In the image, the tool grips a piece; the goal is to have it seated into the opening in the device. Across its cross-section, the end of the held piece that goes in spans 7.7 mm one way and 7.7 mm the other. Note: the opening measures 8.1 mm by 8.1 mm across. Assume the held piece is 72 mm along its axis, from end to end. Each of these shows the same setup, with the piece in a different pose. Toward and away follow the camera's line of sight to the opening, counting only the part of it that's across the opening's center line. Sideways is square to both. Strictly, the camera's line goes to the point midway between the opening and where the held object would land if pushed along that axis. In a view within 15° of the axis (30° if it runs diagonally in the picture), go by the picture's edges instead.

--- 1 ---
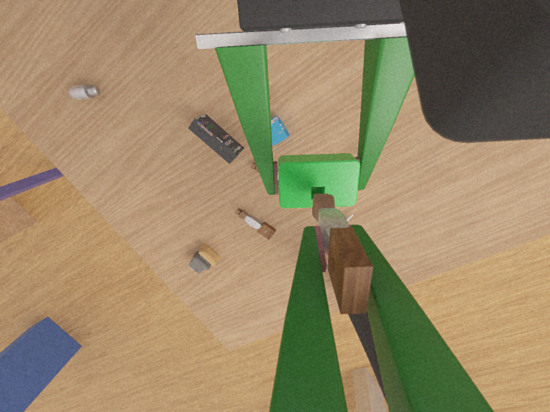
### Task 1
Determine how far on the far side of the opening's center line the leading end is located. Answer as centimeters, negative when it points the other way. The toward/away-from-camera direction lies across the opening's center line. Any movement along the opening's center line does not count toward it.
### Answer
0.00
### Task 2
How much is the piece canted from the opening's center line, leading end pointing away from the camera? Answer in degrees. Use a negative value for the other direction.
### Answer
0
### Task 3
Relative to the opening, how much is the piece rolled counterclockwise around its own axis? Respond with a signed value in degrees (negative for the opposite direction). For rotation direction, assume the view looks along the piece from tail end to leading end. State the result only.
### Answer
0
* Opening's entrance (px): (317, 193)
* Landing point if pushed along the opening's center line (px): (317, 193)
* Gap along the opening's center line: 0.93 cm

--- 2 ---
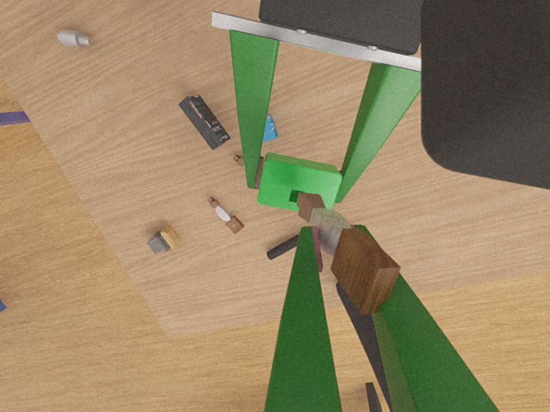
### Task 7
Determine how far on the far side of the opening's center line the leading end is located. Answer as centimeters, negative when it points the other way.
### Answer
-0.33
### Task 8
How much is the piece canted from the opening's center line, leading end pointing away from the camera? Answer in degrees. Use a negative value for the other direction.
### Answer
-6
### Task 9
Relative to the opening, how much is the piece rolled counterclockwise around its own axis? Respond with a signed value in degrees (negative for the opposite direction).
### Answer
3
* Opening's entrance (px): (296, 196)
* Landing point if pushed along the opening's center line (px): (301, 190)
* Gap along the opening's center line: 1.22 cm

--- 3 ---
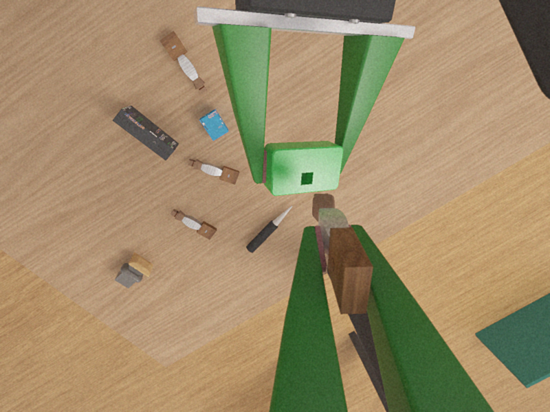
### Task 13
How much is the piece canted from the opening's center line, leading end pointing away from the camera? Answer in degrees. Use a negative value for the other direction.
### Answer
15
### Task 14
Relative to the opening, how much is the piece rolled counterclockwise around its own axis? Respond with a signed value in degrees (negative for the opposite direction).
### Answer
4
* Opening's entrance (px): (307, 178)
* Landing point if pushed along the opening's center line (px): (304, 186)
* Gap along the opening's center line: 2.07 cm

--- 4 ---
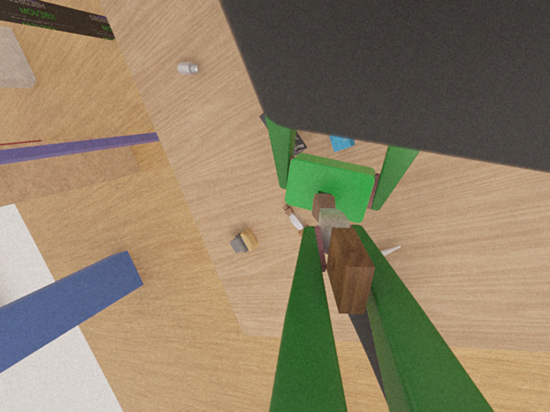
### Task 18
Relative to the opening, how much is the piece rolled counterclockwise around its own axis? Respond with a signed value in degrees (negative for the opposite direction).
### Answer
5
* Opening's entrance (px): (323, 198)
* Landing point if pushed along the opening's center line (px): (321, 198)
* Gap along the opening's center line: 0.25 cm

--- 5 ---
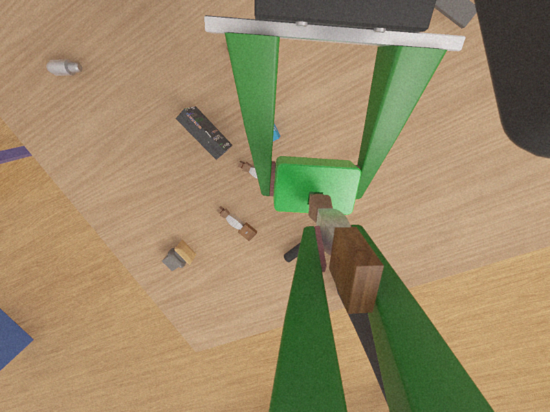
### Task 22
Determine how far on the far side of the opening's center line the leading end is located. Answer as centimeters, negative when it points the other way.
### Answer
-0.01
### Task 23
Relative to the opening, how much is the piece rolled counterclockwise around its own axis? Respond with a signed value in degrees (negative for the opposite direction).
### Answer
3
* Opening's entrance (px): (315, 198)
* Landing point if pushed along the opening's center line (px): (315, 198)
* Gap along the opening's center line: 0.23 cm

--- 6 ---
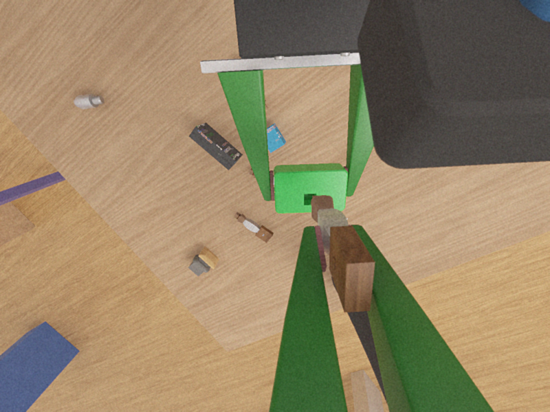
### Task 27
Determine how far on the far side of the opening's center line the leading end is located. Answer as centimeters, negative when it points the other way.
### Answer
-0.79
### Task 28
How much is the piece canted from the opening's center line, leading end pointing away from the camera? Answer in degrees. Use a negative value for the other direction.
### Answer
1
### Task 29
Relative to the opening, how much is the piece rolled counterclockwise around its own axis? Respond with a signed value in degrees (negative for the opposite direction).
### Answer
2
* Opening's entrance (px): (310, 199)
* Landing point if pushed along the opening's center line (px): (313, 186)
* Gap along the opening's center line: 2.32 cm

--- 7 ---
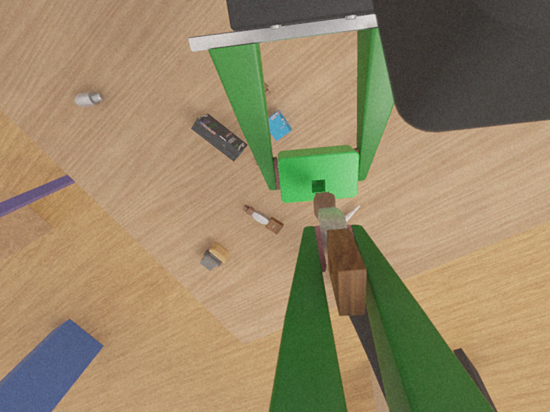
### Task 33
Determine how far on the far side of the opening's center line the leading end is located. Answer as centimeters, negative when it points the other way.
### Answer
0.19
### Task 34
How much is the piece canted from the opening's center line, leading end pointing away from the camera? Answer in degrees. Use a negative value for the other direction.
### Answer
0
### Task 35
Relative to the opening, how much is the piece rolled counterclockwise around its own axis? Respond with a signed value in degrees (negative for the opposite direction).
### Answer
1
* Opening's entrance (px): (318, 186)
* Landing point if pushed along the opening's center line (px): (318, 189)
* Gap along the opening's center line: 1.29 cm

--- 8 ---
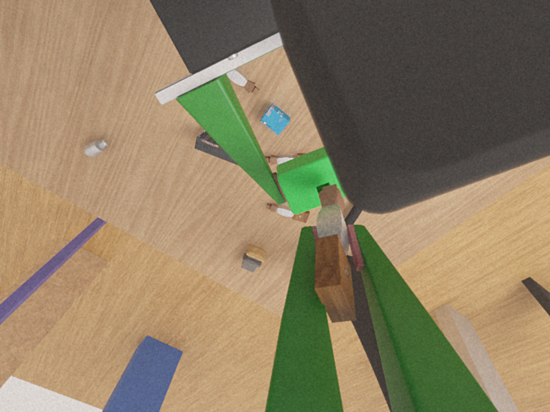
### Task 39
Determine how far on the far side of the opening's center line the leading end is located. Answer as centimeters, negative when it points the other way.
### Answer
-0.31
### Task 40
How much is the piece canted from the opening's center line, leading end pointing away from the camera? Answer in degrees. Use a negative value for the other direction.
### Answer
0
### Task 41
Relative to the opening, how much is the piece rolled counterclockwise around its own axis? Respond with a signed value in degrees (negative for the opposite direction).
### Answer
1
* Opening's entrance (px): (324, 190)
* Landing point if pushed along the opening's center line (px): (327, 183)
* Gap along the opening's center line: 0.90 cm
